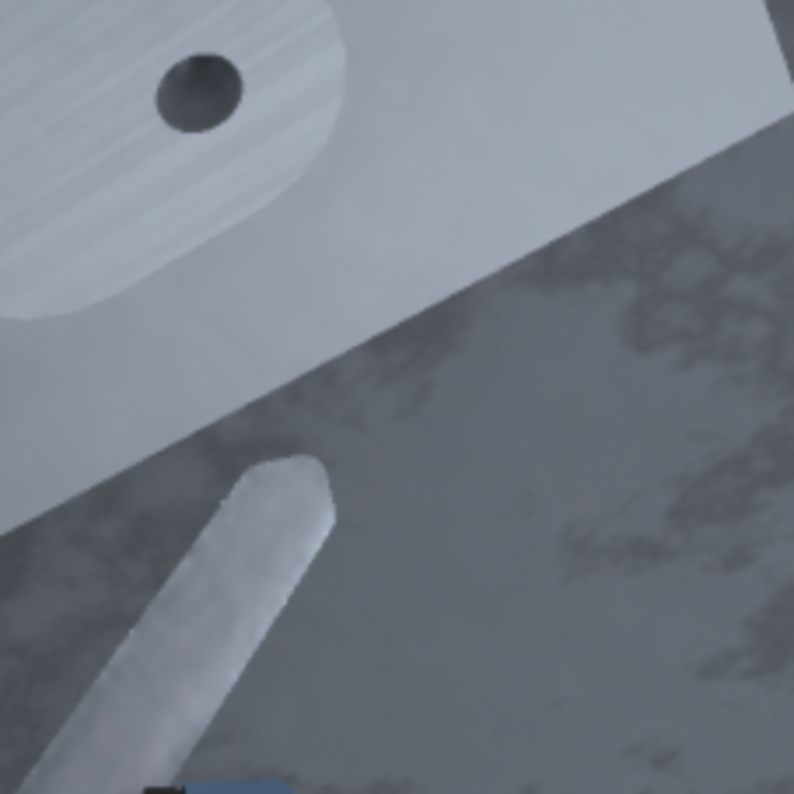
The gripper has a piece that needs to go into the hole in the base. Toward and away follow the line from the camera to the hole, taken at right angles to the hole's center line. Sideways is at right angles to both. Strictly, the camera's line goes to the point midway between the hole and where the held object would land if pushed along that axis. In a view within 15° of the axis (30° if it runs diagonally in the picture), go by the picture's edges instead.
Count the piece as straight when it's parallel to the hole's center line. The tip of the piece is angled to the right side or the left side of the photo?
It is angled to the right side.
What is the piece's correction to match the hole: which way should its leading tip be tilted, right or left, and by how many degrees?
Left, 30 degrees
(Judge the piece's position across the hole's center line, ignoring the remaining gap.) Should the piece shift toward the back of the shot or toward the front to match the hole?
Toward the front
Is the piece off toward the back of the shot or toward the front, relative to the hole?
Toward the back
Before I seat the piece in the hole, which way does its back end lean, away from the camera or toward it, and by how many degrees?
Toward the camera, by 16 degrees.
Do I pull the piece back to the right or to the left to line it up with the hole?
right
